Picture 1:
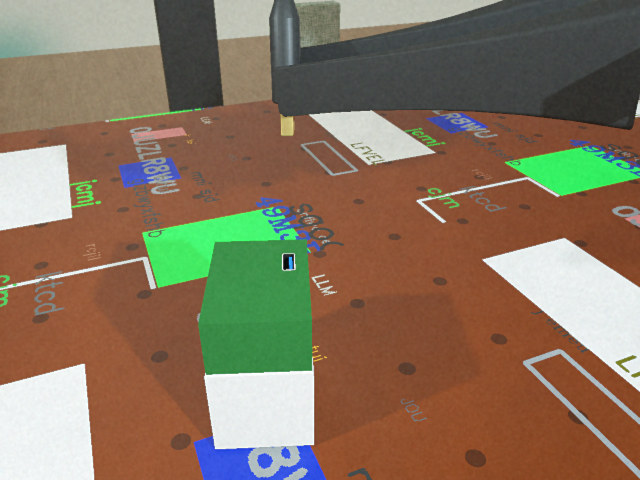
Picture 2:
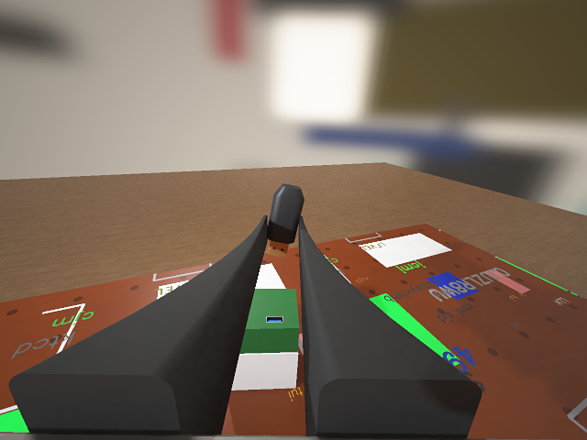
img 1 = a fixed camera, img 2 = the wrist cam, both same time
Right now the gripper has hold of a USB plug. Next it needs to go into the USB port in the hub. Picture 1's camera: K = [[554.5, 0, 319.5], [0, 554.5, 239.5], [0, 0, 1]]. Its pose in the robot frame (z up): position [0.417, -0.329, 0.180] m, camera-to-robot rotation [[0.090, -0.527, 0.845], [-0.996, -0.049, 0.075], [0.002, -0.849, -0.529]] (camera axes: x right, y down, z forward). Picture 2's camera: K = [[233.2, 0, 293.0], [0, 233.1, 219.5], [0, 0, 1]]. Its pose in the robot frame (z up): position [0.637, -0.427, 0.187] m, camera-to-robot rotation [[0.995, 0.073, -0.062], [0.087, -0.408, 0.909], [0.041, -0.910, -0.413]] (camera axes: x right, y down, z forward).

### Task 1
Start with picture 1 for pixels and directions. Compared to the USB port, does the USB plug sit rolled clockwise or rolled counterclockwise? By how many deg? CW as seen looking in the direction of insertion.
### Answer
clockwise, 4°
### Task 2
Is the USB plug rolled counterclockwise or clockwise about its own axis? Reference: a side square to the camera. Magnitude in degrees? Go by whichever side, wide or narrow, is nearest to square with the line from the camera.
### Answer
clockwise, 4°
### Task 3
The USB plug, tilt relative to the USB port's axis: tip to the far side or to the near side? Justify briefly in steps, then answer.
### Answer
Tip at [288, 132]
30 mm back along its center line: [285, 50]
If it were straight, that would be at [285, 52]
The difference has a component of 3.3 px to the far side
At about 0.67 px/mm, that's 3.3 / 0.67 = 4.9 mm
Its tail end leans asin(4.9 / 30) = 9° that way, so its tip points to the near side
Final answer: near side
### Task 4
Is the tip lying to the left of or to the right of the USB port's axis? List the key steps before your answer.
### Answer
Tip at [288, 132], USB port at [288, 261]
Gap along the axis ≈ 59.1 mm
Pushed straight in, it lands at [291, 260]
Its miss has a component of 3.3 px right
Scale that way ≈ 2.28 px/mm
Offset = 3.3 / 2.28 = 1.4 mm
Final answer: right
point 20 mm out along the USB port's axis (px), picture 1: [287, 222]
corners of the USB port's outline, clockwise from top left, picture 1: [283, 254], [293, 253], [294, 269], [283, 269]
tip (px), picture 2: [276, 254]
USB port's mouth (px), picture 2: [274, 319]
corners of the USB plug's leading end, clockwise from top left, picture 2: [268, 251], [286, 254], [285, 258], [267, 254]
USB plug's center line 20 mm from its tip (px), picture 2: [282, 227]
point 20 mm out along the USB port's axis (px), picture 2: [274, 299]
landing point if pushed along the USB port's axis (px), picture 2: [276, 320]
